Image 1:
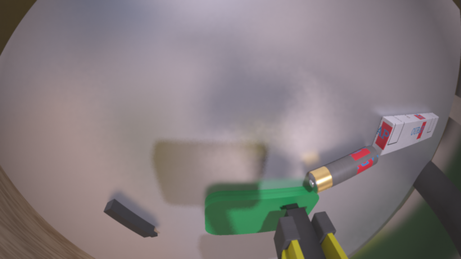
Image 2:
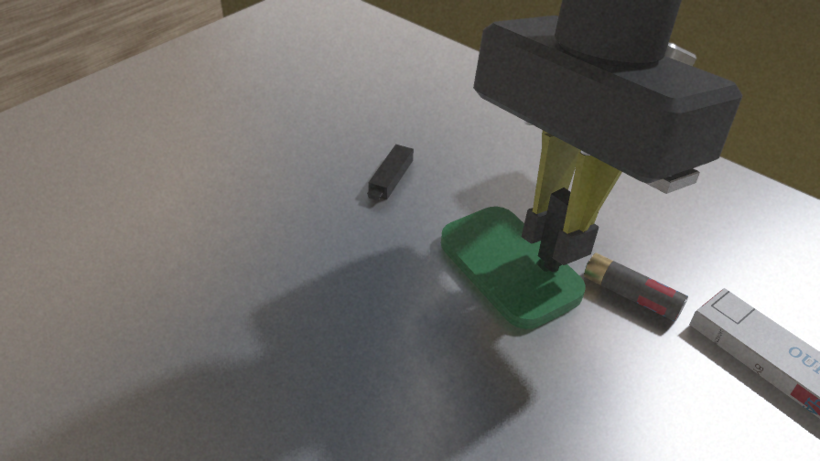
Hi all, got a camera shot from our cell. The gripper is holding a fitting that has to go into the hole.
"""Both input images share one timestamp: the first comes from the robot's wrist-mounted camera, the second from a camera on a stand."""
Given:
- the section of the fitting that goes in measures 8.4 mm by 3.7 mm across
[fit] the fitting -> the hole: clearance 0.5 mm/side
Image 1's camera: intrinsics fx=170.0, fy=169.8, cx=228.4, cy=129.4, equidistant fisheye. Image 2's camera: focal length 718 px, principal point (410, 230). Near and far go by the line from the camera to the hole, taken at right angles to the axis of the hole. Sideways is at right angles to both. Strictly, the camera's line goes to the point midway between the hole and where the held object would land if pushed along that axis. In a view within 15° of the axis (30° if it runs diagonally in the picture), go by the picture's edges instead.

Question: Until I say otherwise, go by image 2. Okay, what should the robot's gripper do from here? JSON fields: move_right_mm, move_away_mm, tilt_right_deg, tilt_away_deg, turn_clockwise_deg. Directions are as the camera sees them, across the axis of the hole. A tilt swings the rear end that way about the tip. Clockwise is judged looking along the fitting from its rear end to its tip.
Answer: {"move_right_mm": -3.5, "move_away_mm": 0.7, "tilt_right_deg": 0, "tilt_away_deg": -2, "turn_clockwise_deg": 6}
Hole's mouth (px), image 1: (285, 207)
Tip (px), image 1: (290, 205)
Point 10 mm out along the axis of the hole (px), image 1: (290, 219)
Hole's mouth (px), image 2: (543, 265)
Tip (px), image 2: (550, 267)
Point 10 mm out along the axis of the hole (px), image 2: (546, 251)
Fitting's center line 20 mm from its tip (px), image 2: (556, 238)
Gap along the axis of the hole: 0 mm
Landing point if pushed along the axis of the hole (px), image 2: (550, 267)
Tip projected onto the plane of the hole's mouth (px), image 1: (290, 205)
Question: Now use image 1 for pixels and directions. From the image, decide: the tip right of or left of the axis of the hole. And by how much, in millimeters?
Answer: 4 mm right
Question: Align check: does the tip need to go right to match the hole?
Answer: No
